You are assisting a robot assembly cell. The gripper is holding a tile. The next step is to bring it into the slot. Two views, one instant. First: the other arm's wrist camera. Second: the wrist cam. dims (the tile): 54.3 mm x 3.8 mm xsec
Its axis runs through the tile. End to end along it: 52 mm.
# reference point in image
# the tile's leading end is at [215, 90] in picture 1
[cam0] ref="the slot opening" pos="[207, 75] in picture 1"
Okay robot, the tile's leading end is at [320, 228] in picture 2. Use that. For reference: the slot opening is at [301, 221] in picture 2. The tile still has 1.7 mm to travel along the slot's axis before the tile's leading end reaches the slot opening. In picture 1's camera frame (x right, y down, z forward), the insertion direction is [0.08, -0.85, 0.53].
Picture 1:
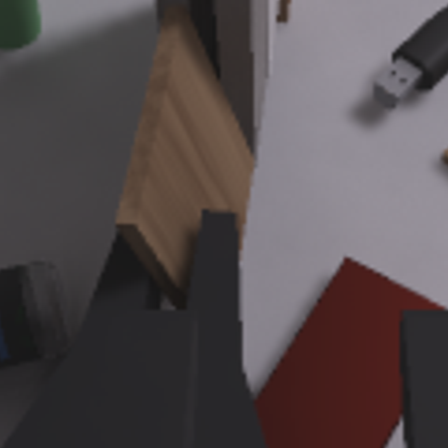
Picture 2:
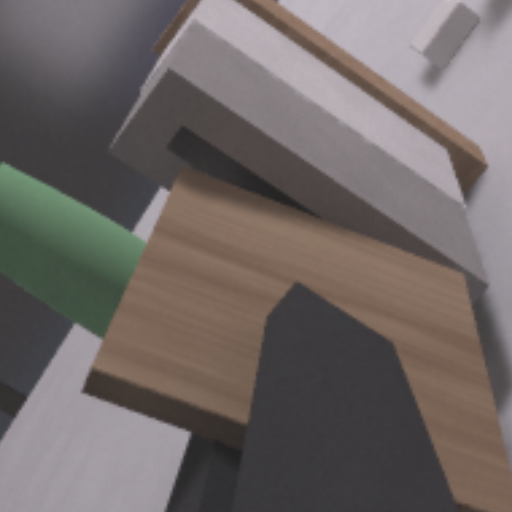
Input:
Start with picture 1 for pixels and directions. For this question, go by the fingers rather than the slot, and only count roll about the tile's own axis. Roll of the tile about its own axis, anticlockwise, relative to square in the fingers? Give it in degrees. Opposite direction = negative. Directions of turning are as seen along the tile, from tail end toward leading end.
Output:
+14.5
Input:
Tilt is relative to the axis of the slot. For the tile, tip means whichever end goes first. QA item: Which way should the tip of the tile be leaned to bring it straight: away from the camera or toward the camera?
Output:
The tip should be leaned 1.6° toward the camera.
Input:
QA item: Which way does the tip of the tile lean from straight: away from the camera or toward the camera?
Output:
The tip leans 1.6° away from the camera.
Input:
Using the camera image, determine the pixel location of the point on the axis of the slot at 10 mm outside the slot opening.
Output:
[201, 112]
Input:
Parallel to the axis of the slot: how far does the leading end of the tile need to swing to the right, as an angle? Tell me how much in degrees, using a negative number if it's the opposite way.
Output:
-1.1
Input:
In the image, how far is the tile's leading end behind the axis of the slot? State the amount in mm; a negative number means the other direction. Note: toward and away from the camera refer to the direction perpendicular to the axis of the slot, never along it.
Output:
+2.7
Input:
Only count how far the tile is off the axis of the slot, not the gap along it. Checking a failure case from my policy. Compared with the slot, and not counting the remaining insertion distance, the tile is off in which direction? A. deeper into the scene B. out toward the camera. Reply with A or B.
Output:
A
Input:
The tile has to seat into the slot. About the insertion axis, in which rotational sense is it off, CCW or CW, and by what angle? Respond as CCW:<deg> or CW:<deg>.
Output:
CCW:14.5
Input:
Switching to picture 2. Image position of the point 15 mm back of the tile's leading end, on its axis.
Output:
[317, 277]
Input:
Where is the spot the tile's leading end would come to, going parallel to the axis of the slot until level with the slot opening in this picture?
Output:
[320, 223]
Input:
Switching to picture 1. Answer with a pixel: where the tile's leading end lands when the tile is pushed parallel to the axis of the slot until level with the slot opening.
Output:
[216, 84]
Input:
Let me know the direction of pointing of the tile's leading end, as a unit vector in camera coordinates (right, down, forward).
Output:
[0.10, -0.83, 0.55]
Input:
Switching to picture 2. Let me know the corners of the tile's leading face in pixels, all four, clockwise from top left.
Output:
[182, 165], [463, 273], [454, 290], [175, 183]
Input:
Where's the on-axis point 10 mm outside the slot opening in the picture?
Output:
[300, 252]
